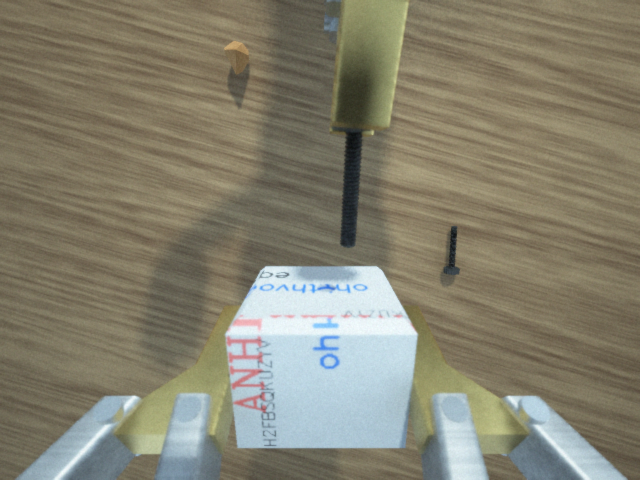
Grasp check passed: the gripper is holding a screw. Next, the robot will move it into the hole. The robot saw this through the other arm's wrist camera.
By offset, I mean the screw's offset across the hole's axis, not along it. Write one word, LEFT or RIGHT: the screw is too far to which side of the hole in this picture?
RIGHT
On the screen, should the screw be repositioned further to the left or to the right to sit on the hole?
It should be repositioned further to the left.
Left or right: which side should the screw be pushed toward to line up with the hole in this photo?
left
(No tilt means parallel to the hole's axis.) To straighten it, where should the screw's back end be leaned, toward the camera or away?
It should be leaned away from the camera.
